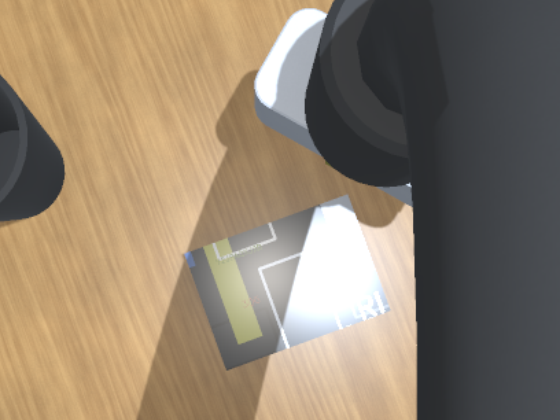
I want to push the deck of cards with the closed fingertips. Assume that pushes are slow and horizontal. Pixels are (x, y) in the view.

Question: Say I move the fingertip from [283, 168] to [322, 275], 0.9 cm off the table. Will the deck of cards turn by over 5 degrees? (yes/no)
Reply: yes
